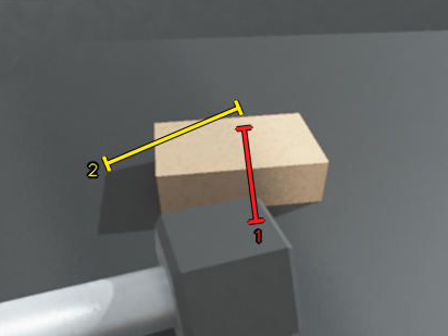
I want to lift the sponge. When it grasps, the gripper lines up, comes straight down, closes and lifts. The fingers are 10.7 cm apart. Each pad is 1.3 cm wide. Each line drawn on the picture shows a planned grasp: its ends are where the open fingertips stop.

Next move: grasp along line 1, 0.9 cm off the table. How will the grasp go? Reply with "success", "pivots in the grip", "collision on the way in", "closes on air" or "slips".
success
